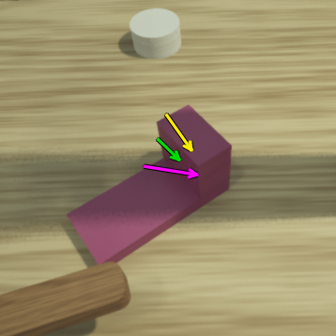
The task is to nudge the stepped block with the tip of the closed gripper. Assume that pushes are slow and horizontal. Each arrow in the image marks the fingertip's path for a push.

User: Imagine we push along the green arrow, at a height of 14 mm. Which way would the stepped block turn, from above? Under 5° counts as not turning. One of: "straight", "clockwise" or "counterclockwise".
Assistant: clockwise
